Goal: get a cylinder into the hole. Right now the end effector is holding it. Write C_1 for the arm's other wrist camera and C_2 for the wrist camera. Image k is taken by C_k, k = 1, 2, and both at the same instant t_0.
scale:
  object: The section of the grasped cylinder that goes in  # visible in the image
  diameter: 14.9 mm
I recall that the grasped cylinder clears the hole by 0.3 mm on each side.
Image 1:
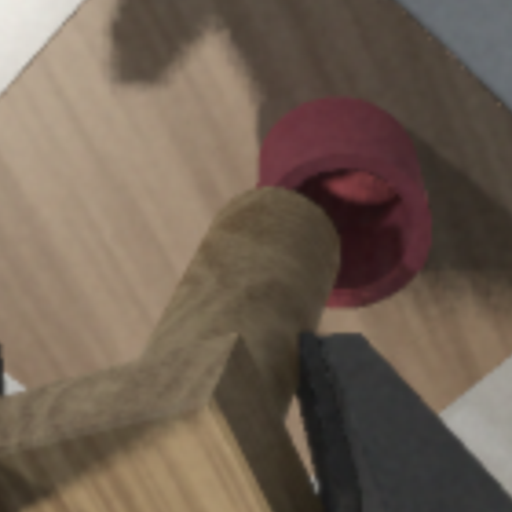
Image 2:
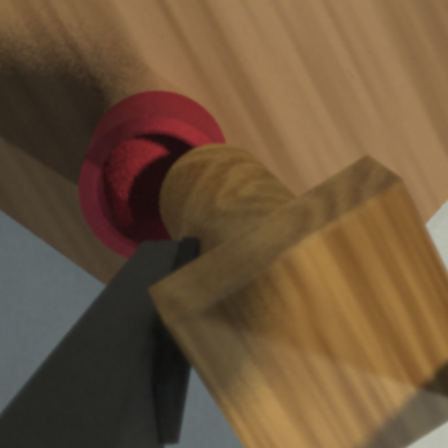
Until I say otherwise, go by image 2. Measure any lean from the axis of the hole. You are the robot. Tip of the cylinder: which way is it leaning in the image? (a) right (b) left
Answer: b
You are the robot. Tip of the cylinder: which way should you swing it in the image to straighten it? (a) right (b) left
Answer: a
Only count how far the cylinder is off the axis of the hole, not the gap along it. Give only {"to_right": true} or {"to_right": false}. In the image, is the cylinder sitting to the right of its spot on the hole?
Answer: {"to_right": true}
